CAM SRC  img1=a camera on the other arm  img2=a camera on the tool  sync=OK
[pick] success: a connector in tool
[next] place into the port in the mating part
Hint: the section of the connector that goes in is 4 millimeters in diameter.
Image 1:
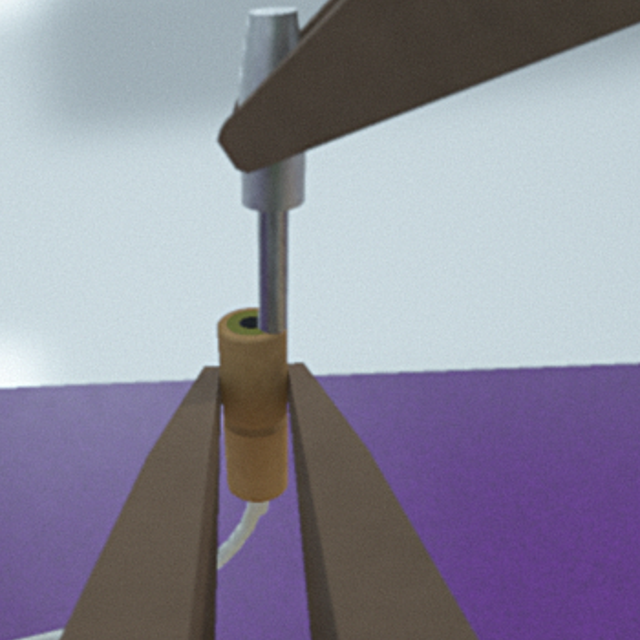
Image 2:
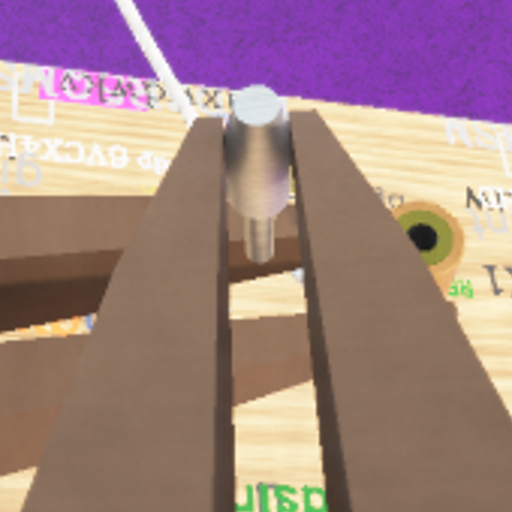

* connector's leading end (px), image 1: [273, 329]
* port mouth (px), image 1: [252, 322]
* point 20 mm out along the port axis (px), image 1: [248, 212]
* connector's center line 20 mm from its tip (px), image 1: [273, 184]
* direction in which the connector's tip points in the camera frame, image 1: [0.07, 0.79, 0.61]
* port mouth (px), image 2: [421, 237]
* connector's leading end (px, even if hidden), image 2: [259, 251]
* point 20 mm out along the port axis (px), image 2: [441, 172]
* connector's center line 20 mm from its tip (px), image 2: [258, 183]
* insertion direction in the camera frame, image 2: [0.08, 0.48, 0.88]
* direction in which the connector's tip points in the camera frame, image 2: [0.09, 0.47, 0.88]
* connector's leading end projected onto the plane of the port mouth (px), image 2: [259, 287]
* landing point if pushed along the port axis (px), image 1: [274, 403]
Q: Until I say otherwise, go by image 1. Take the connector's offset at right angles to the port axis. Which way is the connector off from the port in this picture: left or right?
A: right
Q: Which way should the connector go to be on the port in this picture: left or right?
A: left
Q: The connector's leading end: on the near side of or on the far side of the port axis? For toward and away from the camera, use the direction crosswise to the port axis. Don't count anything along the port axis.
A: near side
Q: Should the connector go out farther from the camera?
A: Yes
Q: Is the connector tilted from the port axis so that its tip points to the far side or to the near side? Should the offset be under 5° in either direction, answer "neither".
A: neither
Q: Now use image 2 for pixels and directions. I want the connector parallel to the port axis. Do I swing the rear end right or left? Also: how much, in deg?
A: right, 1°
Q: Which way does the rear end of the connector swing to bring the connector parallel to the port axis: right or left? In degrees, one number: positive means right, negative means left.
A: 1
